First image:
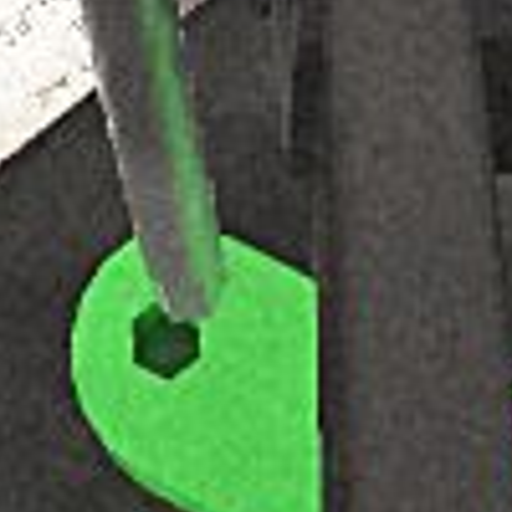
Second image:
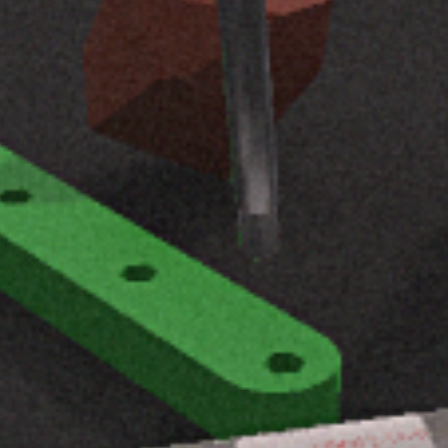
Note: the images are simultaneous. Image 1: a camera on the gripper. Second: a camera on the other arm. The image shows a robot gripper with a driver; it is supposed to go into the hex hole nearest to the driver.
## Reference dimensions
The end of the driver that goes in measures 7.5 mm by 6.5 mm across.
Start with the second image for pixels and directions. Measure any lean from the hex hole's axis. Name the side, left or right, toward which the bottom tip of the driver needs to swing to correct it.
left
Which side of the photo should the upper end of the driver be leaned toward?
The right.
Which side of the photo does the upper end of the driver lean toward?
The left.
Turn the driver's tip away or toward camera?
toward
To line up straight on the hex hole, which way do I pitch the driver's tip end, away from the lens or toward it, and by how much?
Toward the lens, 7°
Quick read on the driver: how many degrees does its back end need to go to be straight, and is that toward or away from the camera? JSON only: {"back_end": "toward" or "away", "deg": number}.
{"back_end": "away", "deg": 7}
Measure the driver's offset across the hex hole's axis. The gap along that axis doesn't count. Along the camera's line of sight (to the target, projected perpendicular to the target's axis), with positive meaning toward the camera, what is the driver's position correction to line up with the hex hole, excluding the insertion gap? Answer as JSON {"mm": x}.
{"mm": 1.3}
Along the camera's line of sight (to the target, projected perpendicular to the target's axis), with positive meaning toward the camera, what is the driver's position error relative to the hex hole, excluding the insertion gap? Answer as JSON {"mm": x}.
{"mm": -1.3}
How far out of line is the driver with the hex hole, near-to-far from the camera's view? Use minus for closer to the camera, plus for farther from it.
+1.3 mm
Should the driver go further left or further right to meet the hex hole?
right
